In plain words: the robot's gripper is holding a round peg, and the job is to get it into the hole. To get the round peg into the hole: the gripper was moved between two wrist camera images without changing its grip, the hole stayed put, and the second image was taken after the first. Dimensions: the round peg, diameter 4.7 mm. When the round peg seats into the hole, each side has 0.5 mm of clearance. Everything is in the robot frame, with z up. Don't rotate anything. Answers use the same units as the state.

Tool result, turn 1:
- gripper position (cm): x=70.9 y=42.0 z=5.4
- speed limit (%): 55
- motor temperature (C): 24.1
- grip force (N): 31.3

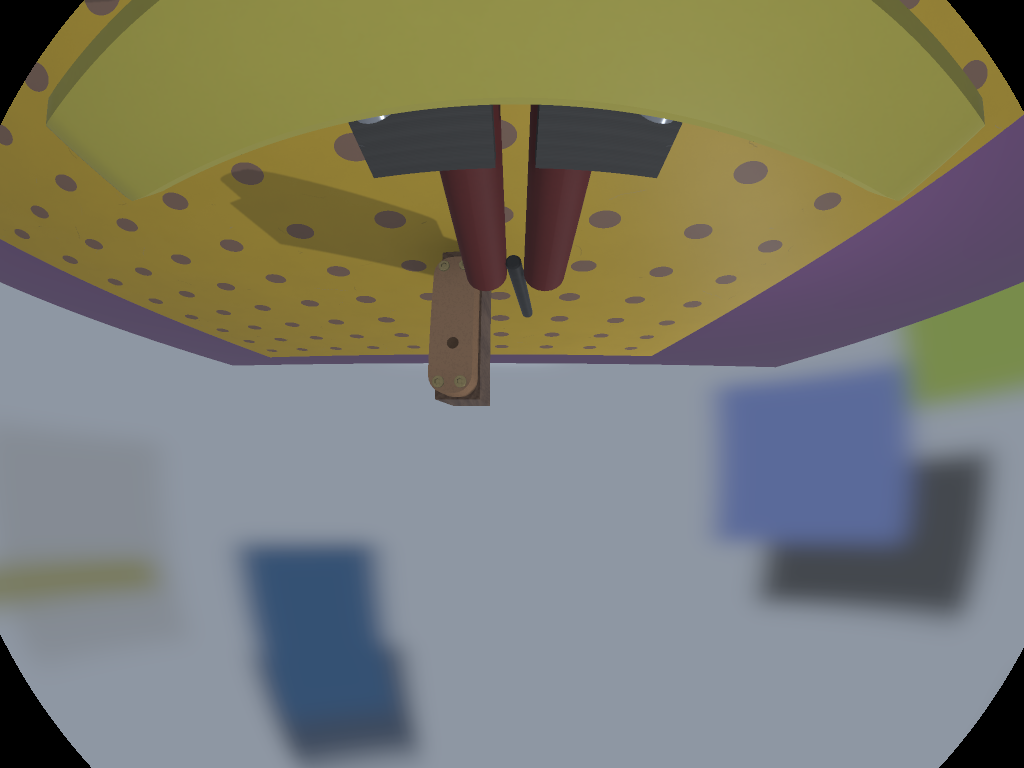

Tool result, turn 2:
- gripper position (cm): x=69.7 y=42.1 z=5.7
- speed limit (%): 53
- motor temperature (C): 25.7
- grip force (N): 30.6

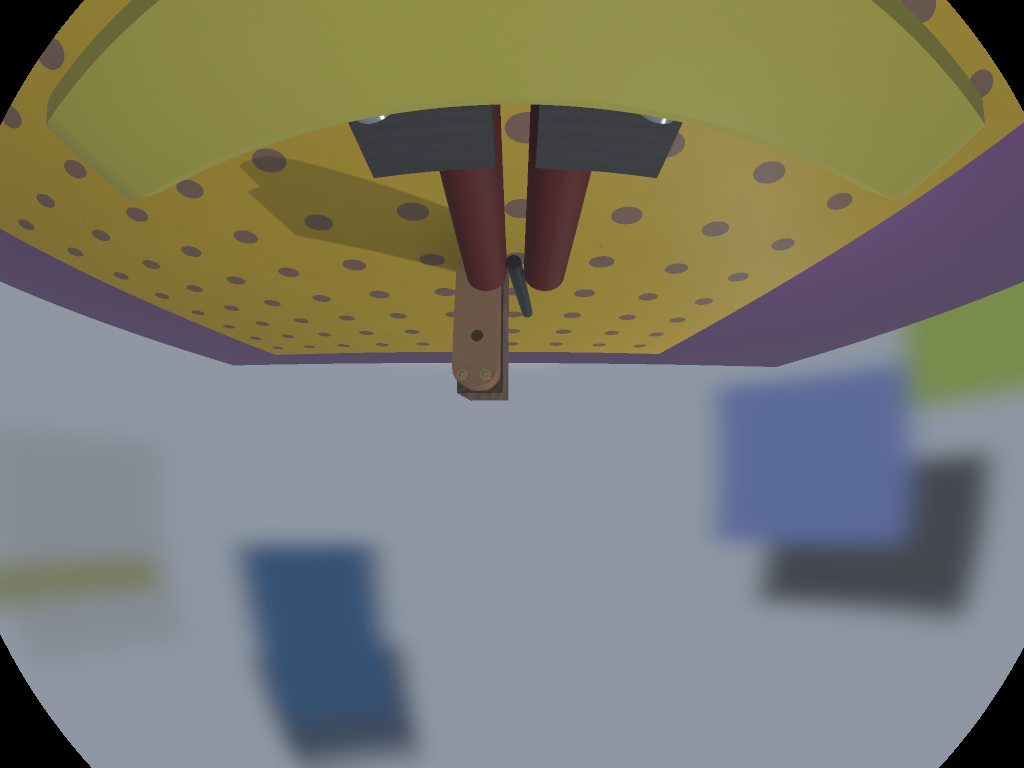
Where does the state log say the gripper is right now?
x=69.7 y=42.1 z=5.7
